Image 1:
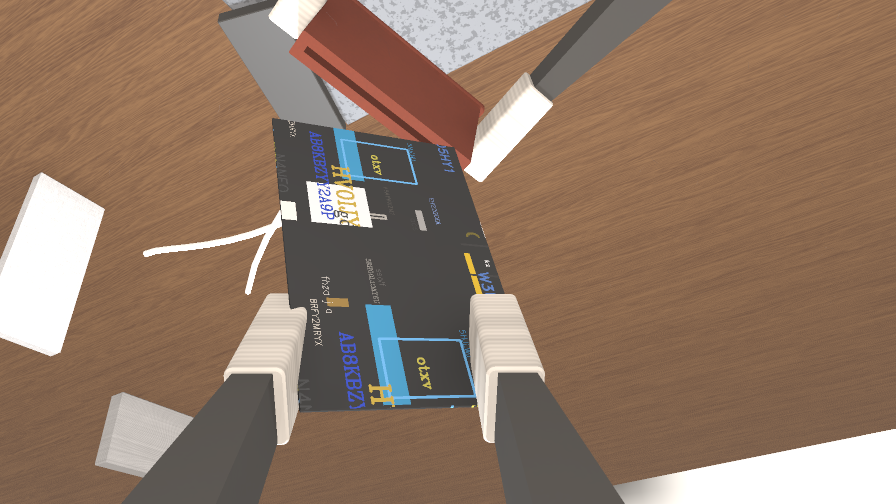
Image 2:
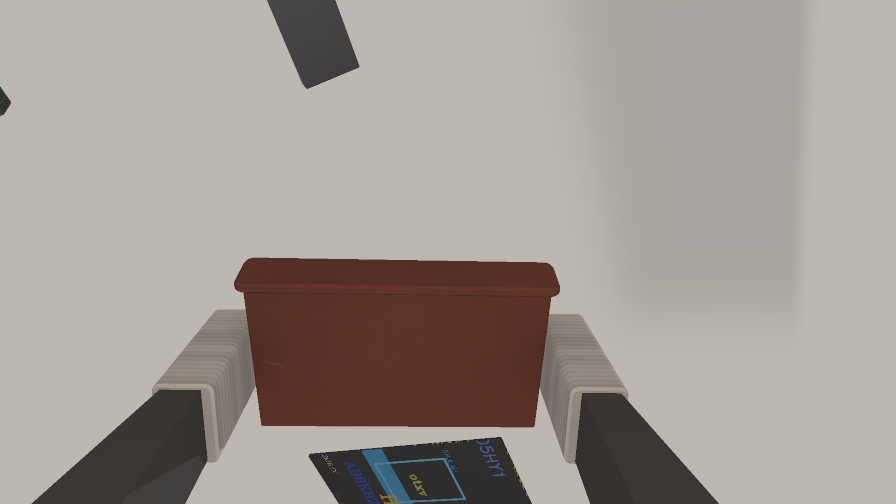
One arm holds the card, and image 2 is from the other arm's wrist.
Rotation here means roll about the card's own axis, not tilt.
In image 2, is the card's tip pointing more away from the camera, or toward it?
Toward
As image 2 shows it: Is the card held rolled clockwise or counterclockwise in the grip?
Counterclockwise
